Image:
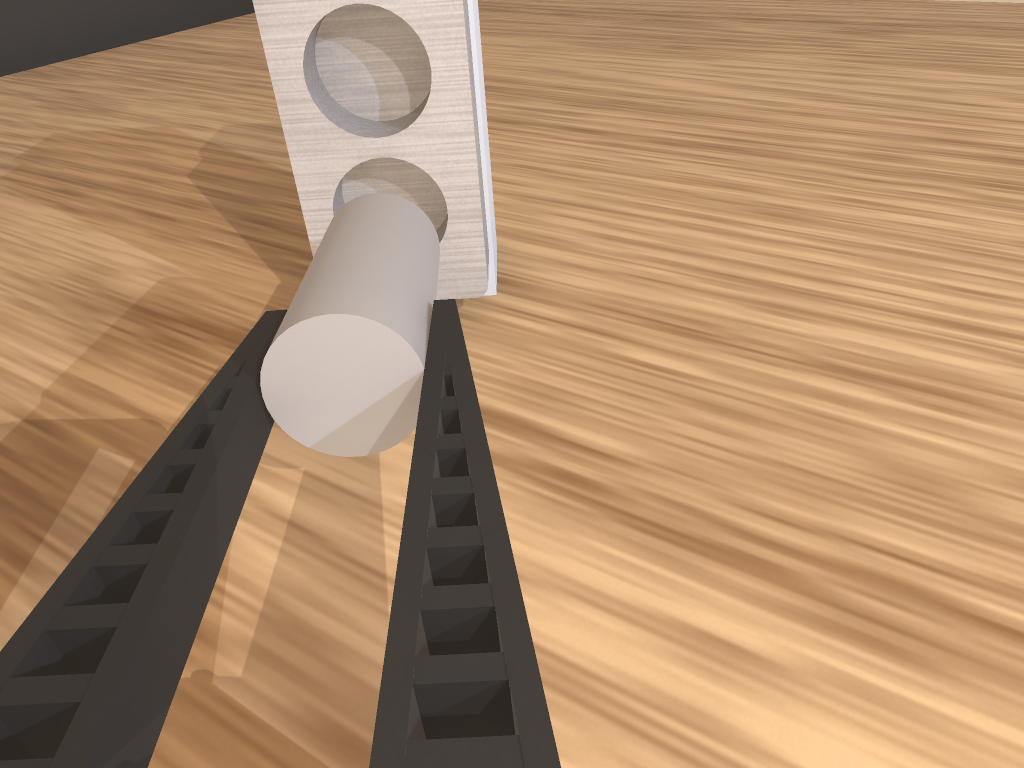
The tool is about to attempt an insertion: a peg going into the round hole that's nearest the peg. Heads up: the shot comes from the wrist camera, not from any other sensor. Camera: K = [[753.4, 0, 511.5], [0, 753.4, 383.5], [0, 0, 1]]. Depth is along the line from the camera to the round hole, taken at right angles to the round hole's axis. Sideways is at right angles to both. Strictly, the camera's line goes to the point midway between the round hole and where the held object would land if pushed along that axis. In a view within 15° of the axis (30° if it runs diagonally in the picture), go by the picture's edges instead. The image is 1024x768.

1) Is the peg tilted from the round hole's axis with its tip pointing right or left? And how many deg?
0 degrees
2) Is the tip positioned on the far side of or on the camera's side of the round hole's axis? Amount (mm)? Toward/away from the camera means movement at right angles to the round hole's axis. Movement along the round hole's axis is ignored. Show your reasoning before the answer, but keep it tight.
Tip at (383, 248), round hole at (390, 213)
Gap along the axis ≈ 31.9 mm
Pushed straight in, it lands at (397, 200)
Its miss has a component of 14.9 px towards the camera
Scale that way ≈ 3.2 px/mm
Offset = 14.9 / 3.2 = 4.7 mm
=> camera's side, 4.7 mm
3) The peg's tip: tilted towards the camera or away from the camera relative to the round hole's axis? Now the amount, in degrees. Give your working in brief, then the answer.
If it were straight, the peg would be seen about 27° from end-on
It's seen about 21° from end-on
Its tail end leans 27 - 21 = 6° towards the camera, so its tip points away from the camera
=> away, 6 degrees
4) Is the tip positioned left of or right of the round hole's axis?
right
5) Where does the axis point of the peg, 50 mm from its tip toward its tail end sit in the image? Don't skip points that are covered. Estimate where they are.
(359, 336)
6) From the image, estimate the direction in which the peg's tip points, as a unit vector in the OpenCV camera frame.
[-0.05, -0.50, 0.86]
